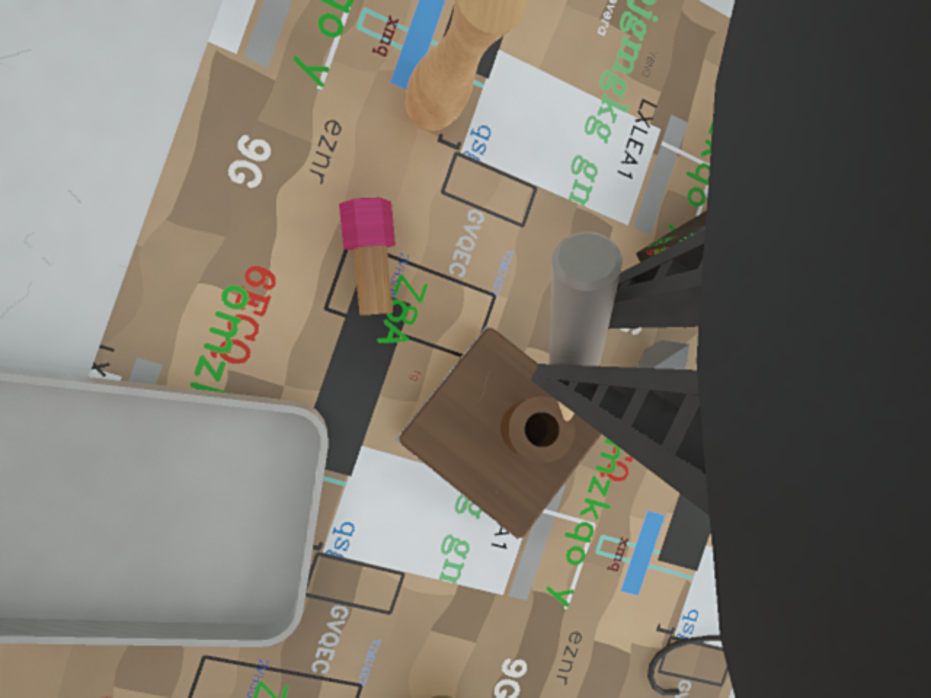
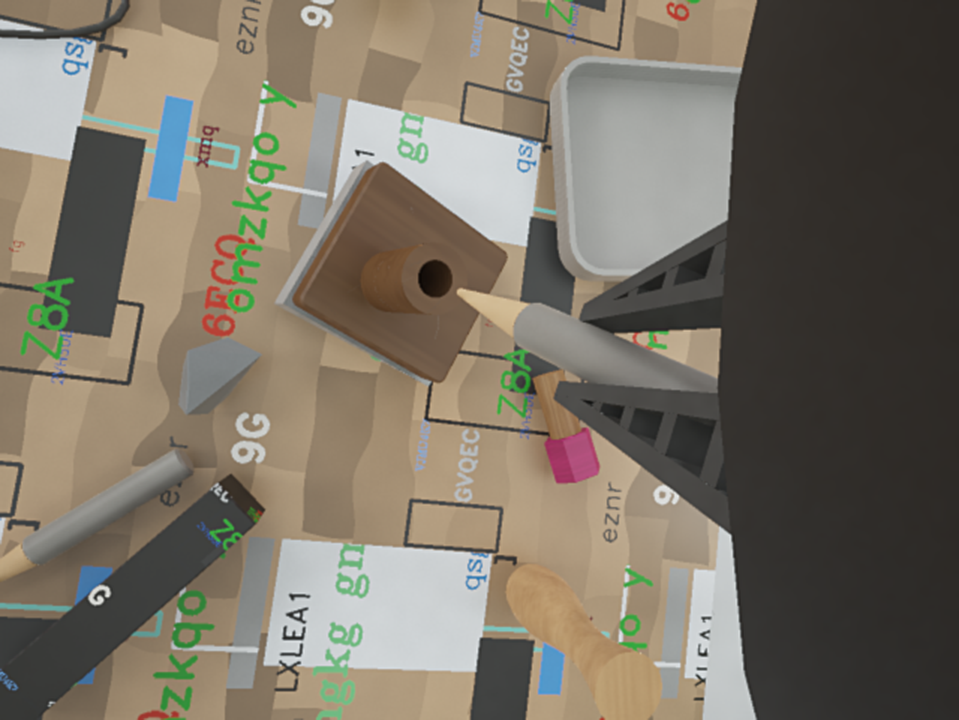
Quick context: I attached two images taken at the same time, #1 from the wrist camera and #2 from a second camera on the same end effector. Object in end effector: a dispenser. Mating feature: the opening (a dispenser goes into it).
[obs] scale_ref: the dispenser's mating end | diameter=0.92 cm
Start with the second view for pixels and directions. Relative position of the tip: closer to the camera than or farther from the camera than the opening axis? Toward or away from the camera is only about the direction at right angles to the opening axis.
closer
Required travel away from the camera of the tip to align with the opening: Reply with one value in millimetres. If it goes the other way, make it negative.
3.6
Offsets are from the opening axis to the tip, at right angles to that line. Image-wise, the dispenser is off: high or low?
Low
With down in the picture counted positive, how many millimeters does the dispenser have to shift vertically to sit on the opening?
-3.9 mm
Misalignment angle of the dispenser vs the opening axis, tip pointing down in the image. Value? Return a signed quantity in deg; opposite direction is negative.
-16
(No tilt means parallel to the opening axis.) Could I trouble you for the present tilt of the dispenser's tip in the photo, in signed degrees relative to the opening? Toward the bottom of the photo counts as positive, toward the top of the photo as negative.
-16°
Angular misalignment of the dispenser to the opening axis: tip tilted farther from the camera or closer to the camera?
closer
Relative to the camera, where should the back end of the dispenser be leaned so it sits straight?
Toward the camera
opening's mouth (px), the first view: [541, 429]
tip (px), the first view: [567, 417]
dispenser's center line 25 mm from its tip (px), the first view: [571, 386]
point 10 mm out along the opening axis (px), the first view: [546, 429]
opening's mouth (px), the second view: [435, 278]
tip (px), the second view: [459, 292]
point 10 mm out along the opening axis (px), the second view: [450, 277]
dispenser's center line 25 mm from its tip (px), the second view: [522, 321]
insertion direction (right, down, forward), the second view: [-0.47, -0.08, 0.88]
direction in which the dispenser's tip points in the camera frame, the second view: [-0.59, -0.34, 0.73]
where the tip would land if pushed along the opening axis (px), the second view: [424, 292]
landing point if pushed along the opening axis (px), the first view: [554, 418]
